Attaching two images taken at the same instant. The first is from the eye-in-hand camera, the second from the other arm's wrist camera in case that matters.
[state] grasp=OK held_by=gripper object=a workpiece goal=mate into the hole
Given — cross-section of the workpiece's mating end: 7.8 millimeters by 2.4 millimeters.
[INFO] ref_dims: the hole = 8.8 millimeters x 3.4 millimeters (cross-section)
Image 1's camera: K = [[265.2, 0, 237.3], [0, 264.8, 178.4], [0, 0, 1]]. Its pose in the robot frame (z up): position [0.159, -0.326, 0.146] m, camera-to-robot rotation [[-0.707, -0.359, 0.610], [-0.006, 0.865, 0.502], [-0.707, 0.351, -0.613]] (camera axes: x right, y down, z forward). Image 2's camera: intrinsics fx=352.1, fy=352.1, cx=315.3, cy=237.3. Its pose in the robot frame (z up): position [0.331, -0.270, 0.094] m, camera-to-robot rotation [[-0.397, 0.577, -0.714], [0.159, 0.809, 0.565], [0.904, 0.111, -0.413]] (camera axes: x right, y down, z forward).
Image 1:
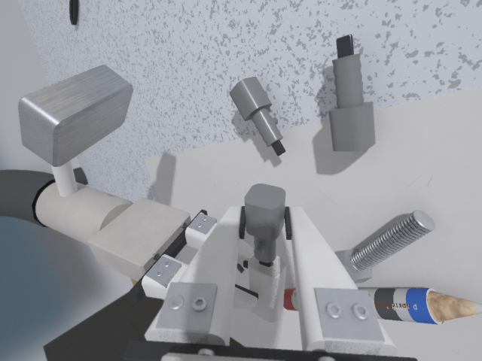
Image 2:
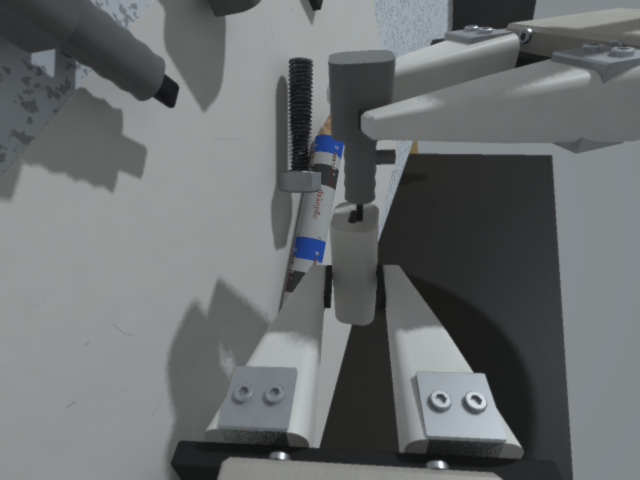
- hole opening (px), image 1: (266, 262)
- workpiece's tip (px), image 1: (265, 264)
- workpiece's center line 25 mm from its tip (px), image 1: (265, 235)
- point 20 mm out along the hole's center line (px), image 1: (266, 239)
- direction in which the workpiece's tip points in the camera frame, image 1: [0.06, 0.82, 0.57]
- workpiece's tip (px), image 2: (359, 216)
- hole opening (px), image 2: (353, 216)
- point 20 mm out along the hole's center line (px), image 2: (352, 167)
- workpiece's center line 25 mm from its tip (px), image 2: (360, 152)
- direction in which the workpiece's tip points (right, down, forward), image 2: [0.07, 0.80, 0.60]
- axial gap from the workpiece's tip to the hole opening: 0.2 mm
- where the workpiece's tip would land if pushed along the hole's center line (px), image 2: (359, 216)
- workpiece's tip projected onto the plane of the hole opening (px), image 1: (265, 264)
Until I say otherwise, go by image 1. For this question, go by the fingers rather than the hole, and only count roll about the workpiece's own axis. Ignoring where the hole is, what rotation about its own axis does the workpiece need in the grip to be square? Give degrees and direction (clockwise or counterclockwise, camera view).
20° counterclockwise
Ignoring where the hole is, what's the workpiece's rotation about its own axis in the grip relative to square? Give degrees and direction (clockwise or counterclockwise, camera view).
20° clockwise
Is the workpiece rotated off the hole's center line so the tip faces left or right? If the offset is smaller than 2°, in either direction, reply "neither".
neither
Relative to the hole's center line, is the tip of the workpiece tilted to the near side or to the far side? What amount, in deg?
1° to the far side
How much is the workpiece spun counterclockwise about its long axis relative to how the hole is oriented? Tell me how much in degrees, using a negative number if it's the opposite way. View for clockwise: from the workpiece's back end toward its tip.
8
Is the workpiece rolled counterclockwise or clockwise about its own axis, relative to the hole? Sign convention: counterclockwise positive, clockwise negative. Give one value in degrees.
8
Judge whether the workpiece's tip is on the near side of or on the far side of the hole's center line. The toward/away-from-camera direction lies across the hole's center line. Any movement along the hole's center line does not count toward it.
near side
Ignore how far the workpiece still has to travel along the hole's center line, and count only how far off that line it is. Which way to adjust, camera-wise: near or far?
Far.
